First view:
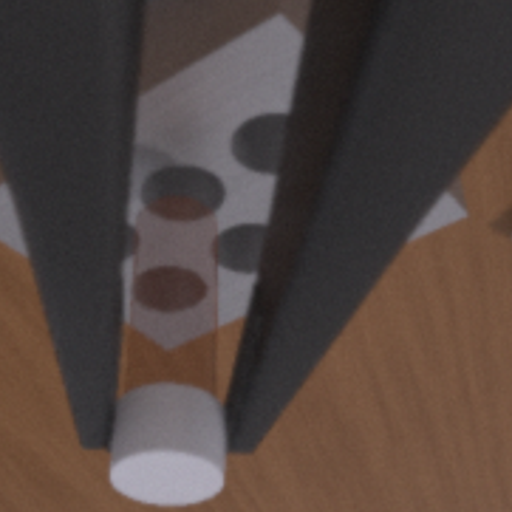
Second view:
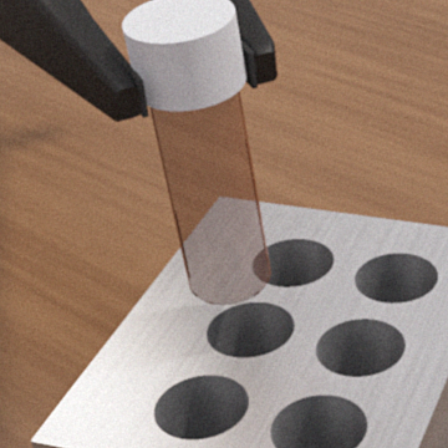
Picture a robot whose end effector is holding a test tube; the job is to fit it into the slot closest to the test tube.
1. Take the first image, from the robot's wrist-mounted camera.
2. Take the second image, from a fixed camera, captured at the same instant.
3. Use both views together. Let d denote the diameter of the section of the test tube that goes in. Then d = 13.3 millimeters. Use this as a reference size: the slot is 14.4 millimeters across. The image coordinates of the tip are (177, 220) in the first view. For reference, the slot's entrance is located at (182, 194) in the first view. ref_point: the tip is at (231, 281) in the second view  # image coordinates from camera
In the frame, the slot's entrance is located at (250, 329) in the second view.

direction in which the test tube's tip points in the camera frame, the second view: [0.07, 0.84, 0.54]
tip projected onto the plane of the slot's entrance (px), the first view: (176, 182)
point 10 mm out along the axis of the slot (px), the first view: (183, 239)
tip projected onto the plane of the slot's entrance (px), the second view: (237, 322)
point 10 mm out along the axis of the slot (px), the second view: (243, 280)
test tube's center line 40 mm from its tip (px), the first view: (168, 433)

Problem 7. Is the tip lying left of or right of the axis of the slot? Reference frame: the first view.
left

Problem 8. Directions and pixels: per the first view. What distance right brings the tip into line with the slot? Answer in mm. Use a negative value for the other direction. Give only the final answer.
1.0
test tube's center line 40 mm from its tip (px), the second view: (188, 63)
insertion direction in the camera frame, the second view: [0.04, 0.85, 0.53]

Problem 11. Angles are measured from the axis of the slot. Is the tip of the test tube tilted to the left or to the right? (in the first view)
The tip is tilted to the right.

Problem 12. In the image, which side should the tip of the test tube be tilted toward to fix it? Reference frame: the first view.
Left

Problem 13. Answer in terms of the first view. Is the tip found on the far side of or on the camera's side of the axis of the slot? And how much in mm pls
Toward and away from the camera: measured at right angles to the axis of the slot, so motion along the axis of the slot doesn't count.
camera's side, 2.9 mm

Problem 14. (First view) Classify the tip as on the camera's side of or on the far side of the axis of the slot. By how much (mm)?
camera's side, 2.9 mm

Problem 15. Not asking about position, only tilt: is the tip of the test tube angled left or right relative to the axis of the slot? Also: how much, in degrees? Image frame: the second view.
right, 2°
